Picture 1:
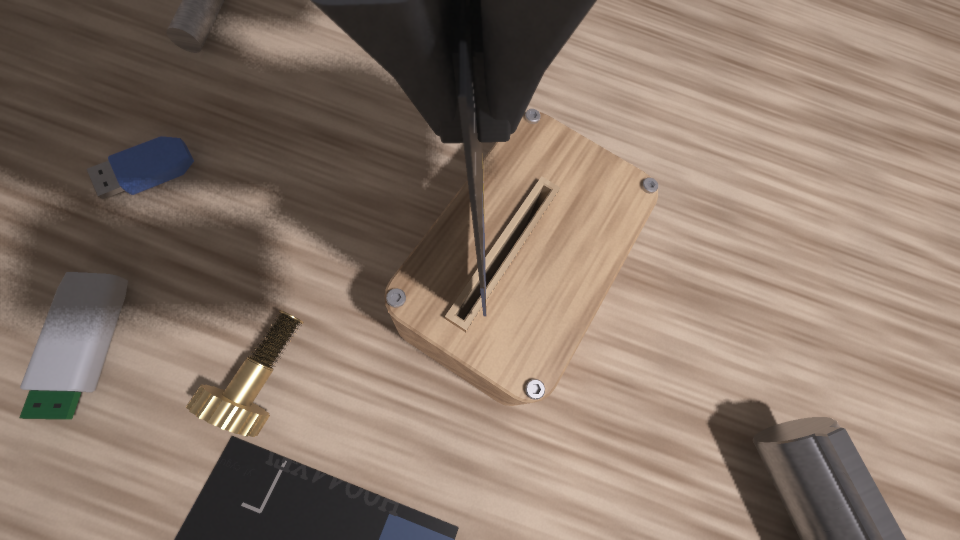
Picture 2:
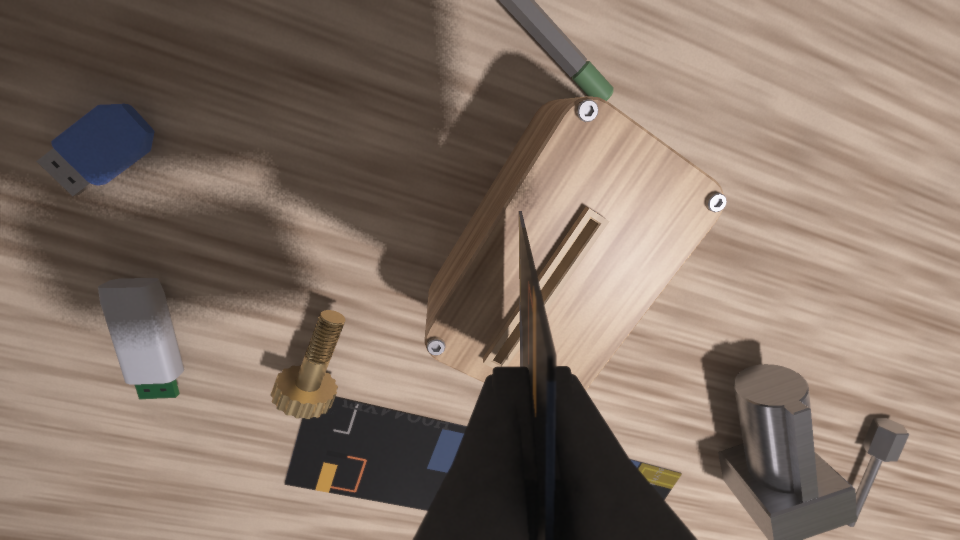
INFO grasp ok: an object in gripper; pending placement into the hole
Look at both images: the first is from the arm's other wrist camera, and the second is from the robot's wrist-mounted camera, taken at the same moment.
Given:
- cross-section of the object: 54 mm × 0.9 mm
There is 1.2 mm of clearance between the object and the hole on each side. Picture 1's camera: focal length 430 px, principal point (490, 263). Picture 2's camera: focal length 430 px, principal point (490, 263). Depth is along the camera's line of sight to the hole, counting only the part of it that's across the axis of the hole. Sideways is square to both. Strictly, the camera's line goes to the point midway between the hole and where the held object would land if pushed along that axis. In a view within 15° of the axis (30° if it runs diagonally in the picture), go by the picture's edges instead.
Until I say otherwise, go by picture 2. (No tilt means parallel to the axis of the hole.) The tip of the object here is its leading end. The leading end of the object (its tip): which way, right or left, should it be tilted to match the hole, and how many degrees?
Left, 5°
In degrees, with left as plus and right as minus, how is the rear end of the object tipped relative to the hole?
+5°
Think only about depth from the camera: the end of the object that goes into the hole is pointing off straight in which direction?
Away from the camera
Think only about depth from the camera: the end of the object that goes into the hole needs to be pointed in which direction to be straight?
Toward the camera
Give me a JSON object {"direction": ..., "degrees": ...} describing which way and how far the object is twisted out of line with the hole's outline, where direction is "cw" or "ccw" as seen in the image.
{"direction": "ccw", "degrees": 33}
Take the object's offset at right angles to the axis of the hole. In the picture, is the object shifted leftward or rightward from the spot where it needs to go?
It's shifted leftward.
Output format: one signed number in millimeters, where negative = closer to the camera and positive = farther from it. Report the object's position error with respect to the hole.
-5.0
